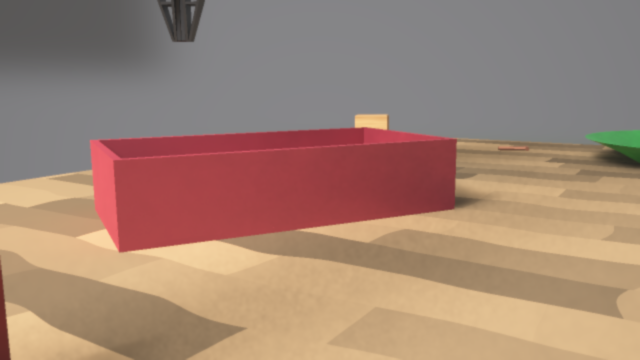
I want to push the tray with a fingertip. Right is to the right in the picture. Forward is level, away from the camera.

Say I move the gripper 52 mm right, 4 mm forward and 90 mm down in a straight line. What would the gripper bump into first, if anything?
Nothing
